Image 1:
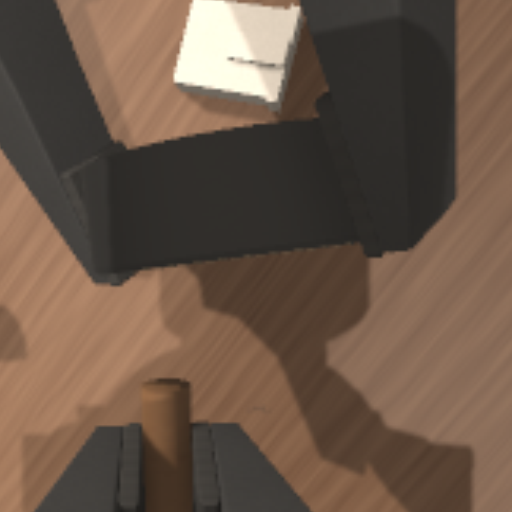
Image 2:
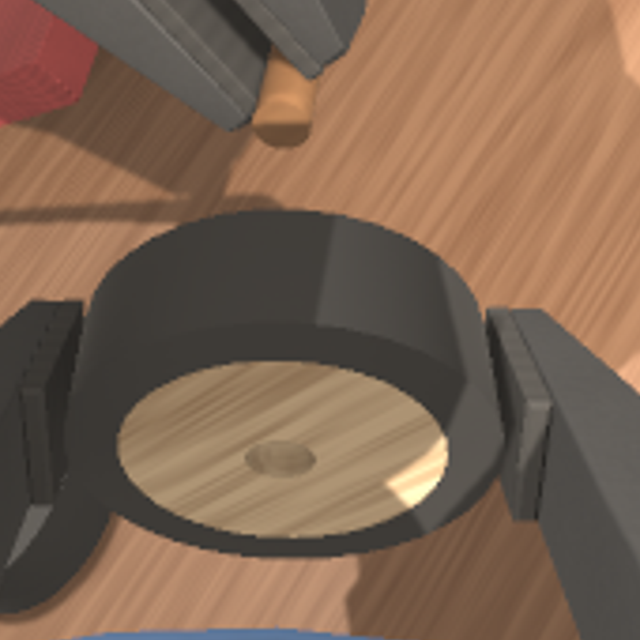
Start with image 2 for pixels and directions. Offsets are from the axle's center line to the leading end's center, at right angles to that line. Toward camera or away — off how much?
19.0 mm away from the camera.

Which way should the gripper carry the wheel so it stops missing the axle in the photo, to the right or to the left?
It should carry it to the left.

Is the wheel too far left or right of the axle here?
right

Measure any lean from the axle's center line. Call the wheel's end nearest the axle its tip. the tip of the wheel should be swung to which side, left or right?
right

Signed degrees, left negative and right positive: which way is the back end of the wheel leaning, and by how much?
+7°

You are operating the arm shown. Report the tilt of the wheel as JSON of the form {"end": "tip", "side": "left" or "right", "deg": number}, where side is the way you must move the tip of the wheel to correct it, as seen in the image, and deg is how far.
{"end": "tip", "side": "right", "deg": 7}
